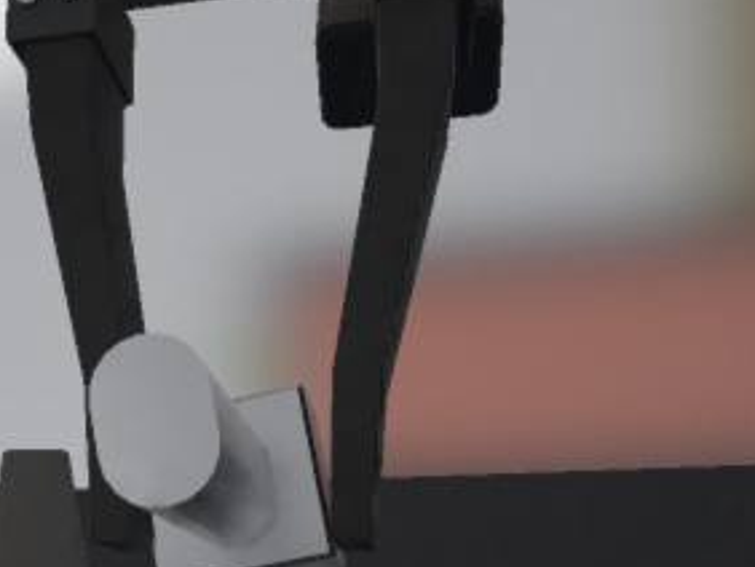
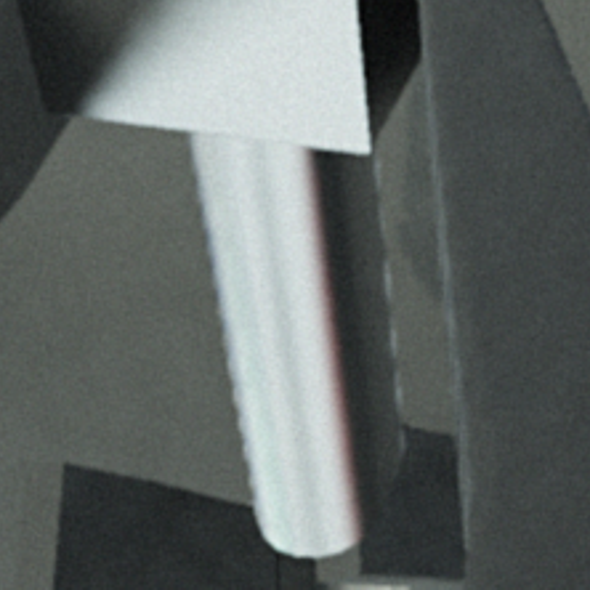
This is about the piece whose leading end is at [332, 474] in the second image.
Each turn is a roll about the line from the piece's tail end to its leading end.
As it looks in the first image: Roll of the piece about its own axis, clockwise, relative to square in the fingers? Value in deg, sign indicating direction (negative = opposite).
-11
